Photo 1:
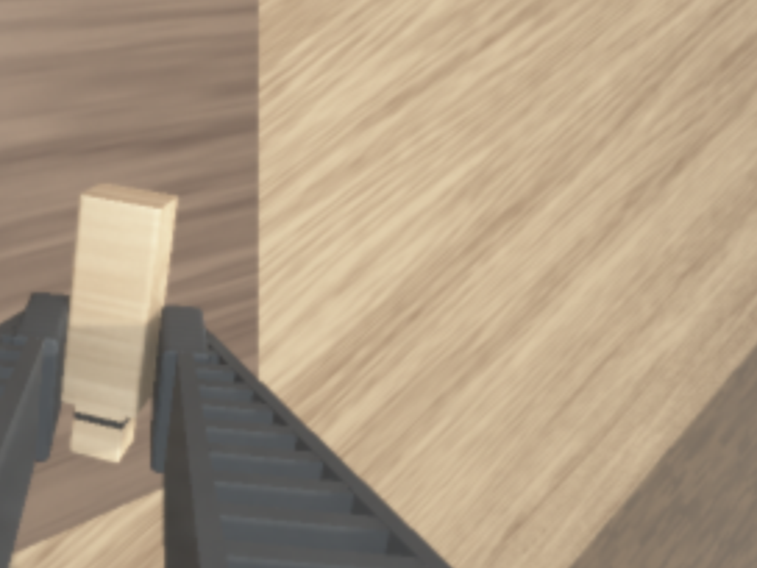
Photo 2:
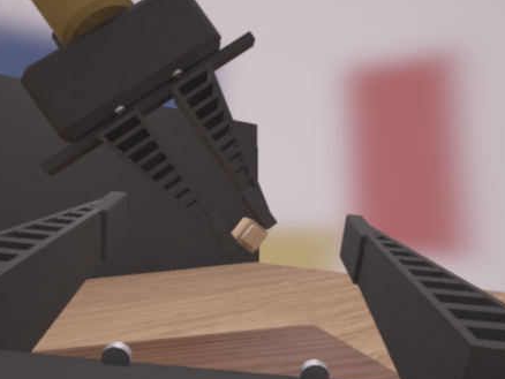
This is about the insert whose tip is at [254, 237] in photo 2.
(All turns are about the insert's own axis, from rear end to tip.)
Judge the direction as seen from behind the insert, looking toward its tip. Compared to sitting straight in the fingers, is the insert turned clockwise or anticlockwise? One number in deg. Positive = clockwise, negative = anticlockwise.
15
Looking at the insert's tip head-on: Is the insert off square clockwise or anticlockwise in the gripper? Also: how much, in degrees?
anticlockwise, 15 deg
